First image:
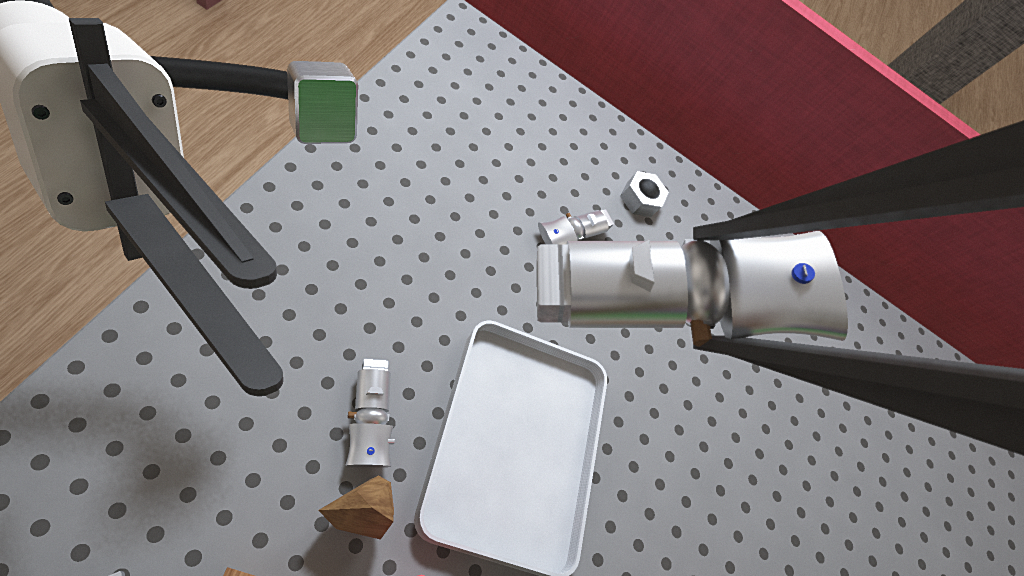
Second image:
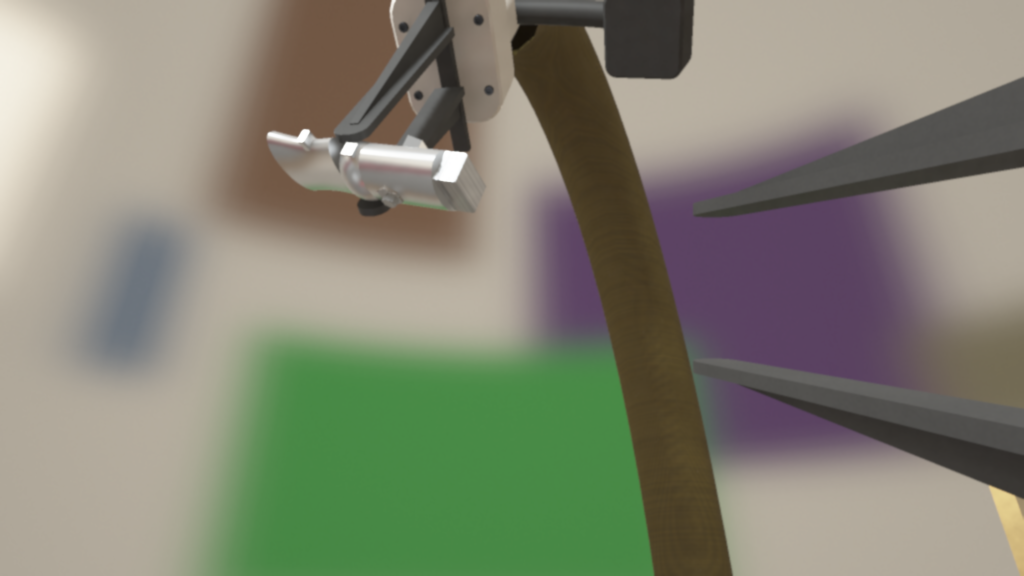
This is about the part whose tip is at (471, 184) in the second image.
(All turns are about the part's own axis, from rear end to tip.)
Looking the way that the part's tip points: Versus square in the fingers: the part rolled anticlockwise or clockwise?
Clockwise
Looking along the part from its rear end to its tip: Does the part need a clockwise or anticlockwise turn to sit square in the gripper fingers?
Anticlockwise
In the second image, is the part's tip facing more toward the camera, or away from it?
Toward
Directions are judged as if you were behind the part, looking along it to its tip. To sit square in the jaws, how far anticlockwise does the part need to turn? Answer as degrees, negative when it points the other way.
+27
